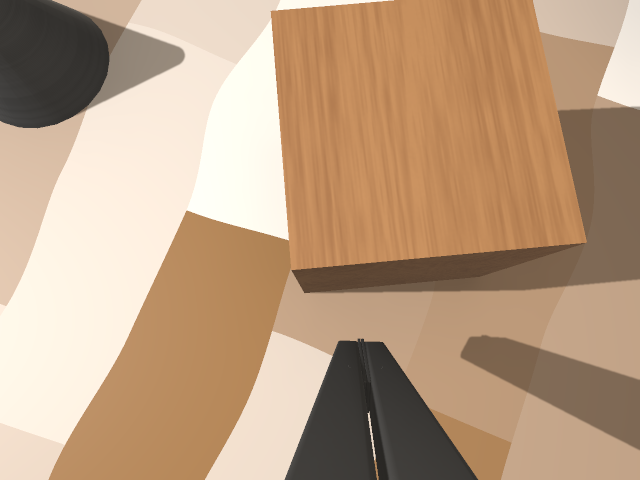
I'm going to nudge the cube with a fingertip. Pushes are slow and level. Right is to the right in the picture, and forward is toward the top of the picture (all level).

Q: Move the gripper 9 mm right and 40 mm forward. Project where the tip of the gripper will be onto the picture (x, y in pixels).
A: (389, 207)

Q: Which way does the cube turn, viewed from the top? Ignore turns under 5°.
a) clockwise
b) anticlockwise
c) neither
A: c

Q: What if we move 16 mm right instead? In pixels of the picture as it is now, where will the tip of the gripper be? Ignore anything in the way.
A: (418, 351)
